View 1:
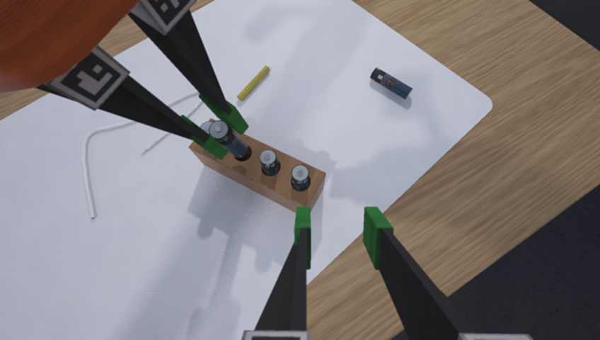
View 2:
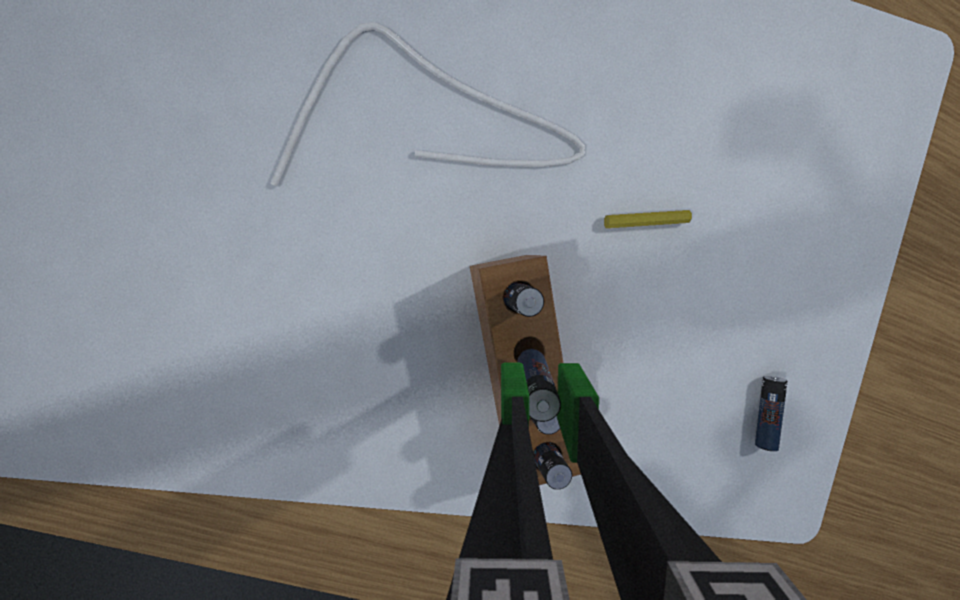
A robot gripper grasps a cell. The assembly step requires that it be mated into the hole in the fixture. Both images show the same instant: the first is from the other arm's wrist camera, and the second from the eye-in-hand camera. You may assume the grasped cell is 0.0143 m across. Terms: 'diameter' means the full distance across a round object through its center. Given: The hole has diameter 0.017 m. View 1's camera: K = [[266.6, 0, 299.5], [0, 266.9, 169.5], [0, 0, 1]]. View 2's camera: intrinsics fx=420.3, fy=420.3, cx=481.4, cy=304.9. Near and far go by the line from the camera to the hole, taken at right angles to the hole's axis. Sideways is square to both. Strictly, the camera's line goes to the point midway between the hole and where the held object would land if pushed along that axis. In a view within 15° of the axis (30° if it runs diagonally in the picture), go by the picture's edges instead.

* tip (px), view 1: (239, 149)
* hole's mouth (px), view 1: (242, 152)
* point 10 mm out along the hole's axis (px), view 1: (239, 147)
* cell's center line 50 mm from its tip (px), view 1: (218, 129)
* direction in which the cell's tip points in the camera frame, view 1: [0.07, 0.21, 0.98]
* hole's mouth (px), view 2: (529, 352)
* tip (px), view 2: (531, 362)
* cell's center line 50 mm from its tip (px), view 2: (542, 405)
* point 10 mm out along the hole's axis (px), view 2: (534, 357)
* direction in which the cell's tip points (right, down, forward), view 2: [0.03, -0.20, 0.98]
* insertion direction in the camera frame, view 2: [-0.14, -0.13, 0.98]
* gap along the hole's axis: 11.9 mm
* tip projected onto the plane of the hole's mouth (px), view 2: (525, 356)
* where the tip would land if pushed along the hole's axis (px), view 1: (242, 155)
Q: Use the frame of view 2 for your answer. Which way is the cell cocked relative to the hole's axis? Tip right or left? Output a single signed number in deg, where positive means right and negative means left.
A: +10
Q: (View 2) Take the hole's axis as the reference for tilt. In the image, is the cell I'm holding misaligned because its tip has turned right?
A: Yes
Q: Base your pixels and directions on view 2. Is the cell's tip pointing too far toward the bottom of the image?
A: No
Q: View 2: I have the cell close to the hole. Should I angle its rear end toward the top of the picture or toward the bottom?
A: Top
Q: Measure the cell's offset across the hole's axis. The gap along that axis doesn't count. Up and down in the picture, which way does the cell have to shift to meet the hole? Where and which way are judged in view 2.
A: Up
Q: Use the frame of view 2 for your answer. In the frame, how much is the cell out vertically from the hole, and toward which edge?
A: 2.0 mm, toward the bottom edge
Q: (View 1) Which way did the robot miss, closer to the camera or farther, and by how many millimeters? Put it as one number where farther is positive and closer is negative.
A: -2.6 mm
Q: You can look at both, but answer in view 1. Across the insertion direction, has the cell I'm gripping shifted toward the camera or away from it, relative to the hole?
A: It has shifted toward the camera.
